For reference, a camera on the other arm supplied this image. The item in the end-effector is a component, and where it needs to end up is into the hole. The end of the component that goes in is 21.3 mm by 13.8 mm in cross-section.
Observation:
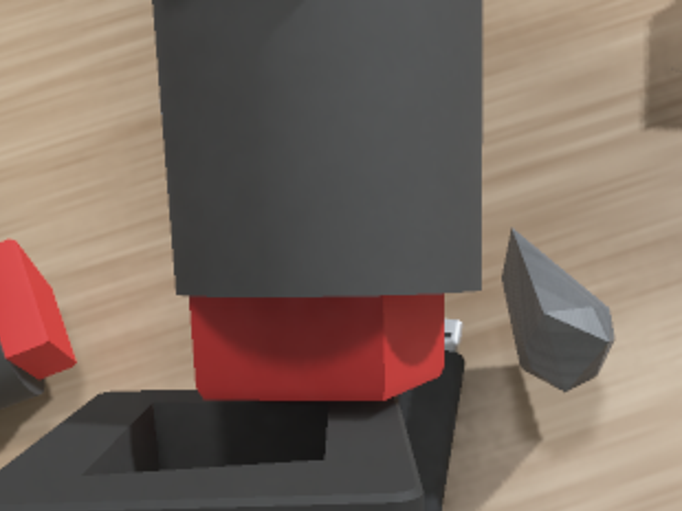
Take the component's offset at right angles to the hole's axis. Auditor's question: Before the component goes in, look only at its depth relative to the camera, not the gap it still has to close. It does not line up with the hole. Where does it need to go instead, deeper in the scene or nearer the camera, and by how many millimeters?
Nearer the camera, 11 mm
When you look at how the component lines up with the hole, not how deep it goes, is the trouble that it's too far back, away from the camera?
Yes
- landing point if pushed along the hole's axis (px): (337, 395)
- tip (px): (337, 385)
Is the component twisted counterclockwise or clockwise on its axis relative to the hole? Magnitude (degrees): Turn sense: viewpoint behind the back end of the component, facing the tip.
clockwise, 20.3 degrees
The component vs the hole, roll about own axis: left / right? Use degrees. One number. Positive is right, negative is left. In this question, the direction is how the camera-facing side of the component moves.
-20.3
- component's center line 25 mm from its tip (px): (325, 47)
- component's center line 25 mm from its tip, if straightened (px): (324, 43)
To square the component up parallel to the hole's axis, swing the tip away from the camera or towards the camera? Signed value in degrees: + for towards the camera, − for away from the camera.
-3.4
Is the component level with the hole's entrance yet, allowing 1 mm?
yes
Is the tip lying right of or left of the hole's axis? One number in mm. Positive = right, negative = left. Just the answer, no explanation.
+8
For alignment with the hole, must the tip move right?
no
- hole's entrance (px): (225, 430)
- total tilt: 3.4 degrees
